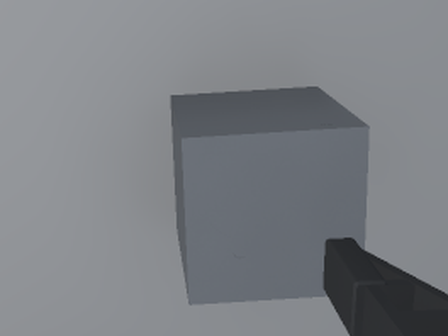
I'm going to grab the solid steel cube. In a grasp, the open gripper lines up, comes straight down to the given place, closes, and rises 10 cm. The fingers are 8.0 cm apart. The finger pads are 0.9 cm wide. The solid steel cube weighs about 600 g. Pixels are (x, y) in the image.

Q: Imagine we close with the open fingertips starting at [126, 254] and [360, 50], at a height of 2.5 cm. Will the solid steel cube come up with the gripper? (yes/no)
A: no
